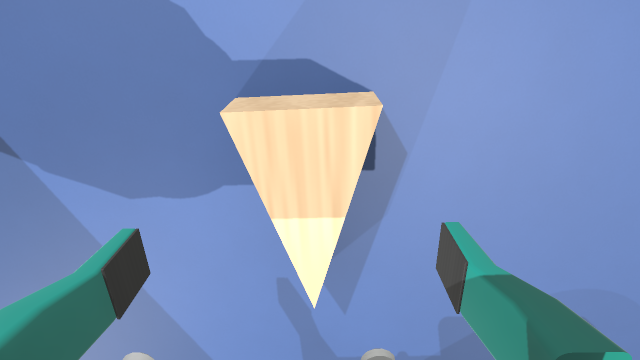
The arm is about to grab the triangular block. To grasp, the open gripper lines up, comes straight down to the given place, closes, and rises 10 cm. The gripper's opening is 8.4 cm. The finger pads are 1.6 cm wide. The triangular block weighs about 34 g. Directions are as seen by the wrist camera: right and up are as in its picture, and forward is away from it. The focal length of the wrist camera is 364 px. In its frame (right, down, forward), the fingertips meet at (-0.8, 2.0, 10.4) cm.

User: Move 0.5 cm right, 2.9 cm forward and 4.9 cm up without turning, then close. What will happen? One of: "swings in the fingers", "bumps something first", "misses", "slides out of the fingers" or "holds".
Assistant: holds

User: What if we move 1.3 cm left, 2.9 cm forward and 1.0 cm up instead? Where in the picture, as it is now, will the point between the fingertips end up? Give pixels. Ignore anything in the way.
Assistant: (261, 207)

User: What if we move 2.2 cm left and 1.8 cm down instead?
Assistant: (212, 311)

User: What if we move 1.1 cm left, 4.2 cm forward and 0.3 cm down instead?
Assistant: (272, 235)

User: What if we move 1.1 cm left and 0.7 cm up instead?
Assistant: (251, 222)
